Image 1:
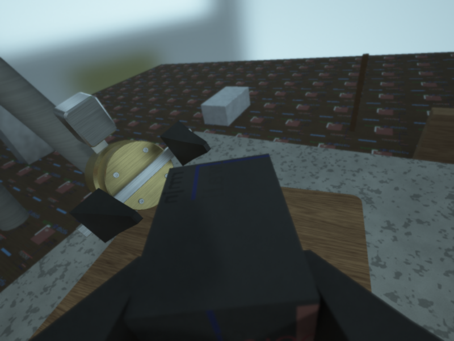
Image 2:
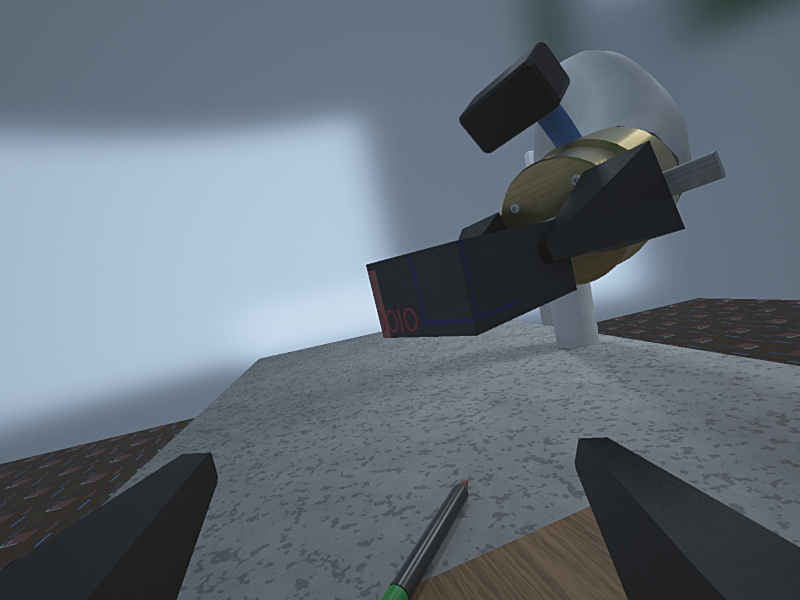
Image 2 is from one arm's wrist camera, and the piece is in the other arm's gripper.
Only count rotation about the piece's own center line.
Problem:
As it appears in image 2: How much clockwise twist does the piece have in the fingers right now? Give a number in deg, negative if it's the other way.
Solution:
7
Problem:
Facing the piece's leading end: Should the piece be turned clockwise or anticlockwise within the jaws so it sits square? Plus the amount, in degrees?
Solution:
Anticlockwise, 7 deg
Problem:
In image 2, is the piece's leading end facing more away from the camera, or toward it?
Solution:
Toward
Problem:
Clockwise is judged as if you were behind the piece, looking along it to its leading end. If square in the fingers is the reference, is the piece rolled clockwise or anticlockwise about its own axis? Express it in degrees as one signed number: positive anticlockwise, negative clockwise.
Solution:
7
